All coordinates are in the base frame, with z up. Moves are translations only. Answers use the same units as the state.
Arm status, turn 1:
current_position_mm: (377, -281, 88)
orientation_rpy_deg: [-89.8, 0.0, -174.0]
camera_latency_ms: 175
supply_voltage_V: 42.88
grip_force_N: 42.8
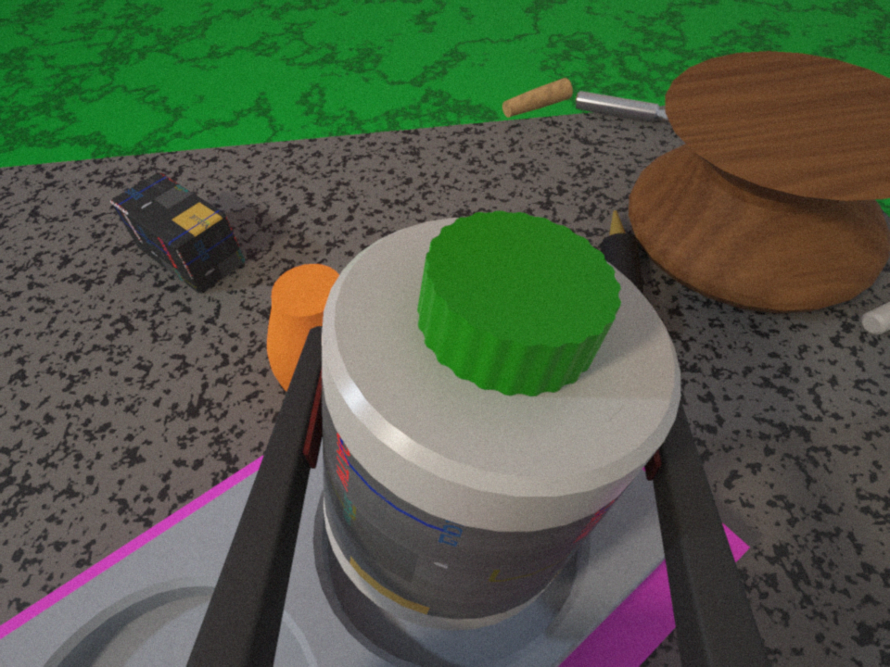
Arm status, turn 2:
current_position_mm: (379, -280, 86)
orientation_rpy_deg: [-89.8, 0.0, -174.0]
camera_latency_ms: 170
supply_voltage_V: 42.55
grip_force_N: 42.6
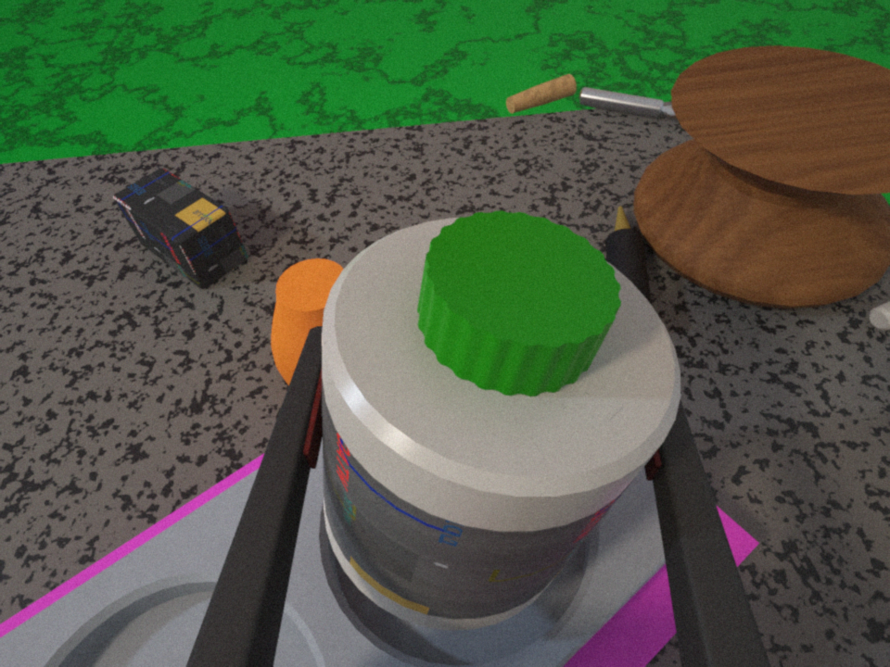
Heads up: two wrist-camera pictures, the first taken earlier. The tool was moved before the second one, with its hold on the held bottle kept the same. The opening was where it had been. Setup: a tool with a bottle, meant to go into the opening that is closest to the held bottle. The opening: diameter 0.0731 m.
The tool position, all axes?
(379, -280, 86)
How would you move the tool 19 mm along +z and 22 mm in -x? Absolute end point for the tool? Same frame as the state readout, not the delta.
(357, -280, 105)
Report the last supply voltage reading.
42.55 V
